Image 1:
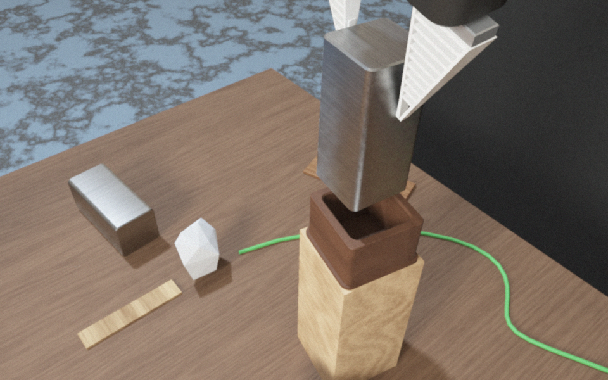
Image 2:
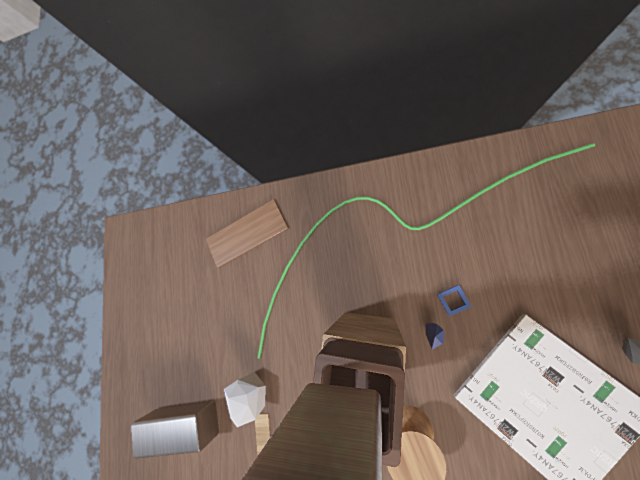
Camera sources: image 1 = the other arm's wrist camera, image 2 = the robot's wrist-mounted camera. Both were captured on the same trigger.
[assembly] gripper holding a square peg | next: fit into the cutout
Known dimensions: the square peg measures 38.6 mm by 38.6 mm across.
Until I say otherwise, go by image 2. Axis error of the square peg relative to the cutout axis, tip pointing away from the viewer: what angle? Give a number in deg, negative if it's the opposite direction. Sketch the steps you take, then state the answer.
If it were straight, the square peg would be seen about 28° from end-on
It's seen about 28° from end-on
Its rear end leans 28 - 28 = 0°
=> 0
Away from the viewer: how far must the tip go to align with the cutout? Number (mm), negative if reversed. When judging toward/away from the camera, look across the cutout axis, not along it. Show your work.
Image 2: tip at (341, 427), cutout at (355, 407)
Image 1: tip at (360, 181), cutout at (366, 206)
Let g be the gap along the axis, d the offset away from image 2's camera, and s the offset to the right in image 2
s ≈ -4.7 mm
In image 2 it looks 10.0 mm out along the axis: 0.41 g + 0.91 d + 0.03 s = 10.0
In image 1 it looks 14.0 mm out along the axis: 0.71 g - 0.34 d - 0.61 s = 14.0
Solving: g = 17.3 mm, d = 3.4 mm
=> -3.4
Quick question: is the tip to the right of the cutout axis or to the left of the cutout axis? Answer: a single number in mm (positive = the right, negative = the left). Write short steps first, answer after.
Tip at (341, 427), cutout at (355, 407)
Gap along the axis ≈ 17.2 mm
Pushed straight in, it lands at (345, 410)
Its miss has a component of 8.8 px to the left
Scale that way ≈ 1.88 px/mm
Offset = 8.8 / 1.88 = 4.7 mm
=> -4.7
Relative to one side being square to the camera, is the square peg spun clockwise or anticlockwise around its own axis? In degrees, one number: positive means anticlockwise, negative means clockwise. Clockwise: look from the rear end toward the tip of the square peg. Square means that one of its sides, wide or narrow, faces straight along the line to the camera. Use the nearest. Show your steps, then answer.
Across its tip, its midline runs from (305, 422) to (379, 432)
Square to the camera, that would run from (307, 412) to (378, 443)
So it's rolled about 15° anticlockwise
=> 15
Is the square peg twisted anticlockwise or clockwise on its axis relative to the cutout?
anticlockwise
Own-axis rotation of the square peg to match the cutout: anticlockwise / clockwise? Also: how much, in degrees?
5° clockwise
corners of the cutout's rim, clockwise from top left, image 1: (320, 196), (376, 177), (413, 218), (354, 240)
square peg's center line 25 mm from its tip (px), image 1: (365, 146)
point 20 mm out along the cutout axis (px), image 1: (369, 181)
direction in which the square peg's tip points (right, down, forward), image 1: [-0.03, 0.73, 0.69]
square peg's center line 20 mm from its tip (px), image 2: (335, 452)
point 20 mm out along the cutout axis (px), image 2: (351, 427)
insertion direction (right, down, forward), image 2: [0.22, 0.15, 0.96]
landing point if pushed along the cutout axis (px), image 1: (357, 202)
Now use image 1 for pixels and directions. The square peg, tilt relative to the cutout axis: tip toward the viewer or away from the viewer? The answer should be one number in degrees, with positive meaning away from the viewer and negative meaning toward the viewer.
0
